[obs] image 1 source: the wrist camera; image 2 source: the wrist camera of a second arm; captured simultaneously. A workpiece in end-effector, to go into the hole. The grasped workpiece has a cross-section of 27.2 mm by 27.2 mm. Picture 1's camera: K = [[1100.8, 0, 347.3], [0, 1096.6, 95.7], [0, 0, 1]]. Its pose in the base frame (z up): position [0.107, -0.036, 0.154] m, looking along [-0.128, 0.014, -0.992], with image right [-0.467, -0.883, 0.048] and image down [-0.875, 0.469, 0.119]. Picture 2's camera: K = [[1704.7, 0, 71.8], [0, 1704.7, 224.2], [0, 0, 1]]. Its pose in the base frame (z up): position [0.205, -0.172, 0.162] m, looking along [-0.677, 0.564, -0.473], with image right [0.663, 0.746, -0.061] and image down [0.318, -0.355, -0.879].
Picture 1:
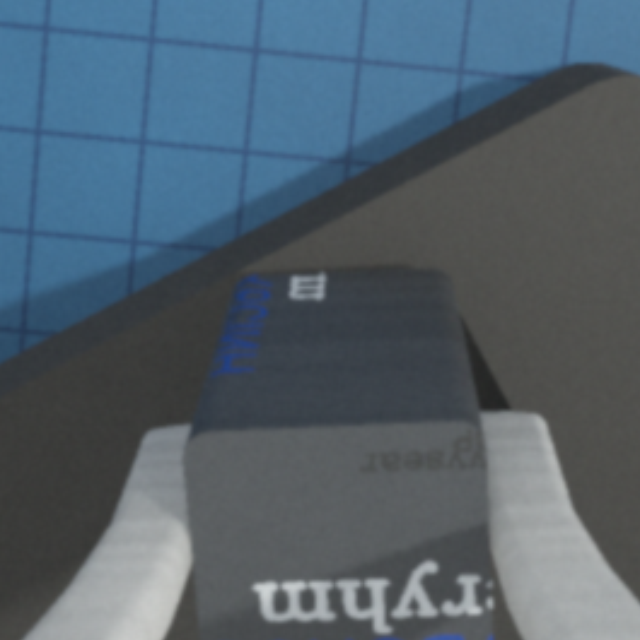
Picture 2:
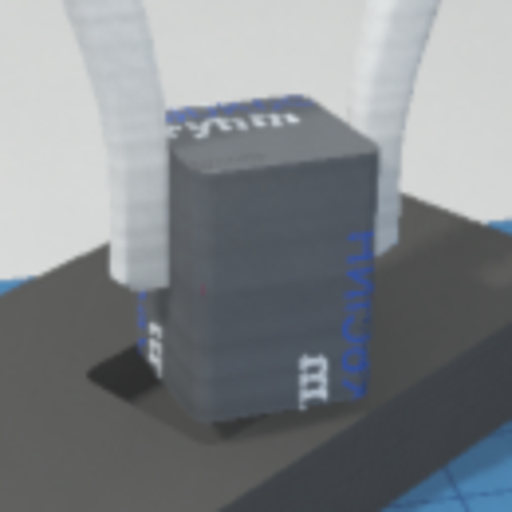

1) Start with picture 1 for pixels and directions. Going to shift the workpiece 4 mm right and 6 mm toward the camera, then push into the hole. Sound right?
Not yet. That move goes the wrong way. Swing the workpiece's rear end 4.5 degrees right and 4.9 degrees toward the camera, pivoting on its leading end. Turn it 24.7 degrees counterclockwise, as seen from its rear end. Move the workpiece 4 mm right and 6 mm away from the camera. Then slide it straight in.

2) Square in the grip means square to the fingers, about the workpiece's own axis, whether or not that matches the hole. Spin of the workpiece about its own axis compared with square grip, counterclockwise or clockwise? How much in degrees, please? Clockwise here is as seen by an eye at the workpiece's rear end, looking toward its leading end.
0.0 degrees
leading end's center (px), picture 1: (347, 374)
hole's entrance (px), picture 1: (384, 404)
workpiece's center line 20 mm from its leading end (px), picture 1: (344, 461)
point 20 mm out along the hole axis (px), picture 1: (399, 476)
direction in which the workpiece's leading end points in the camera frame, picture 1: [0.02, -0.22, 0.98]
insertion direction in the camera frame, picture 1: [-0.05, -0.12, 0.99]
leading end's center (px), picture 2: (250, 369)
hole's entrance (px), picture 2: (208, 372)
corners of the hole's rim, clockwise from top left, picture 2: (78, 374), (207, 304), (341, 369), (210, 450)
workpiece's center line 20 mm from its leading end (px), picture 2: (252, 244)
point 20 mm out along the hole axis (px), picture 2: (205, 256)
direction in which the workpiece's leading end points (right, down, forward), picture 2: [0.02, 0.93, 0.37]
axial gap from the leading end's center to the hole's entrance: 3 mm
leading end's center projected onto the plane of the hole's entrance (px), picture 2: (250, 384)
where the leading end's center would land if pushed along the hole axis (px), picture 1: (346, 366)

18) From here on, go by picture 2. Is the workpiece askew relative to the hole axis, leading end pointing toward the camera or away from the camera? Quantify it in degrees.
toward, 6.4 degrees

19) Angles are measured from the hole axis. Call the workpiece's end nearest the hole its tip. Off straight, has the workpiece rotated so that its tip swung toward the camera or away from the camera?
Toward the camera
